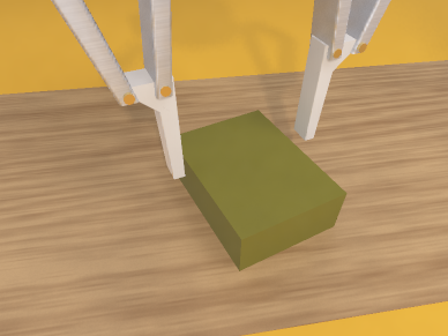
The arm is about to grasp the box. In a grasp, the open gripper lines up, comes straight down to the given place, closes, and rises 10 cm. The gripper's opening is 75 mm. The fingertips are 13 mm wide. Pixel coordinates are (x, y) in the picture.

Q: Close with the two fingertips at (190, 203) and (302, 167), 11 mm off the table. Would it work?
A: Yes
